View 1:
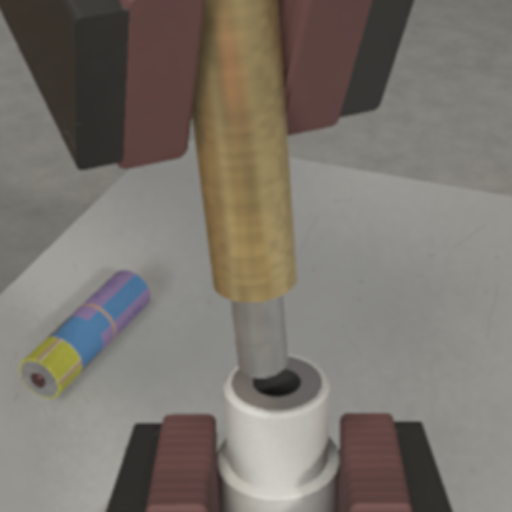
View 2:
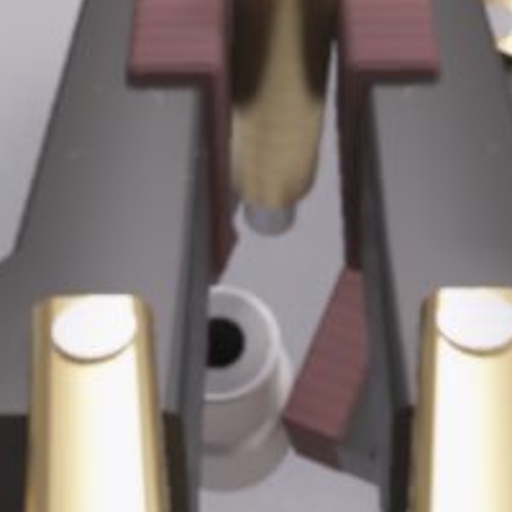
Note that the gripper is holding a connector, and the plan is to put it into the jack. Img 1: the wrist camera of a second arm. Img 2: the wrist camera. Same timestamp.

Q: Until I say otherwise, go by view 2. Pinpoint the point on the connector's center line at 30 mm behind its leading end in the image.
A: (280,71)
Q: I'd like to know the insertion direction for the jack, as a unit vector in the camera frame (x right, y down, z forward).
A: [-0.02, 0.57, 0.82]
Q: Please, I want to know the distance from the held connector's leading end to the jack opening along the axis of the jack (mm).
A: 10.3 mm
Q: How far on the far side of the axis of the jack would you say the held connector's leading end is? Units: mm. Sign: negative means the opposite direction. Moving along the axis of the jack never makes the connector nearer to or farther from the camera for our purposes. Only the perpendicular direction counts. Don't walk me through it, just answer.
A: +9.0
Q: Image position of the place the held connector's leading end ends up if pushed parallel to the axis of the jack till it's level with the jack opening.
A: (271,259)
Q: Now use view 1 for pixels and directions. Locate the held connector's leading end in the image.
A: (263,367)
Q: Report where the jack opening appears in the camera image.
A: (276,382)
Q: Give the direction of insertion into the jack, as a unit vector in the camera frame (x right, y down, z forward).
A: [0.02, 0.77, 0.64]
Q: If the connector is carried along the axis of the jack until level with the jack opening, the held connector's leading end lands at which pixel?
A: (265,439)
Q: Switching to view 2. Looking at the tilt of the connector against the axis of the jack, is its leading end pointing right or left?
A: Left
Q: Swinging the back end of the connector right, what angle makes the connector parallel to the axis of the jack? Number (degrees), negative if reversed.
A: -2
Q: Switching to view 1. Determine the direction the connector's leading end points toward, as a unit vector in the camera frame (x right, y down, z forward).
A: [0.08, 0.78, 0.62]
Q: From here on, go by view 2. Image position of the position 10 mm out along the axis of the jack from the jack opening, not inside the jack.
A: (213,303)
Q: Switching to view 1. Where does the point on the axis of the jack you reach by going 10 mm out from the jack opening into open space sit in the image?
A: (275,314)
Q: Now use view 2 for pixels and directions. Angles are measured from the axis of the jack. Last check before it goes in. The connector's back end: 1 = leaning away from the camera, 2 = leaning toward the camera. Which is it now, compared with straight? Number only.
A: 2
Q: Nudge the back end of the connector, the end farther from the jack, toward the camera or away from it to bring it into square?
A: Away from it
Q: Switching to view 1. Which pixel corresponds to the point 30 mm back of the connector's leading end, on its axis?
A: (237,99)
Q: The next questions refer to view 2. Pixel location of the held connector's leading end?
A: (270,215)
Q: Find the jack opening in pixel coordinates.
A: (217,343)
